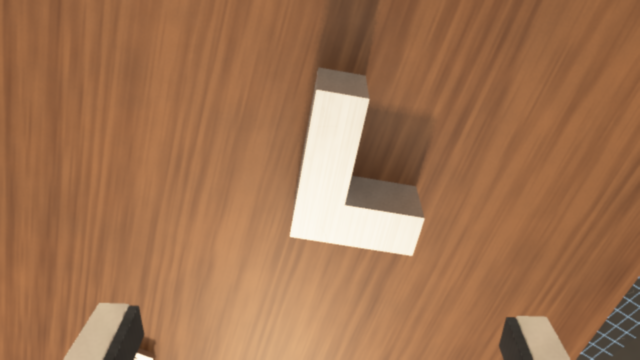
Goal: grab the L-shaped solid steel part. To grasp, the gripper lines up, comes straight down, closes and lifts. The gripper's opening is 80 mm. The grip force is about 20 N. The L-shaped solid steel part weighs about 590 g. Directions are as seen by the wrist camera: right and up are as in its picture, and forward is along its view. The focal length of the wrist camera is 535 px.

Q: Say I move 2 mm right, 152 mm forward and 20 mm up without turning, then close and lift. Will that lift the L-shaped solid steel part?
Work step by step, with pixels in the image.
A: Open fingertips: (246, 201) and (404, 206)
Their height above the table: 11 mm
Way in: a finger hits the L-shaped solid steel part at (413, 220).
Answer: No.
